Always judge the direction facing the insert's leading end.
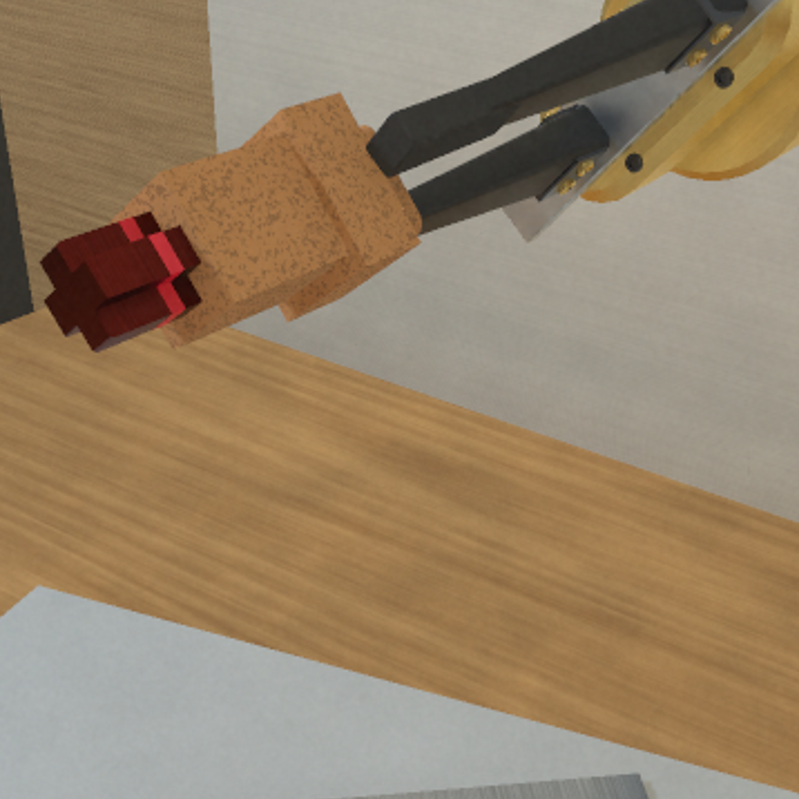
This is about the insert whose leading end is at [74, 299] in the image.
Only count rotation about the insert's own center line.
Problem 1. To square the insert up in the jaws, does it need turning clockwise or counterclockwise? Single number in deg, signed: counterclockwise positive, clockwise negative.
10

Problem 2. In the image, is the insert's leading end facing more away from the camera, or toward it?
toward

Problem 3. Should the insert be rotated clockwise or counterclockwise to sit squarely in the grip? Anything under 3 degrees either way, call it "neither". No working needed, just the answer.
counterclockwise
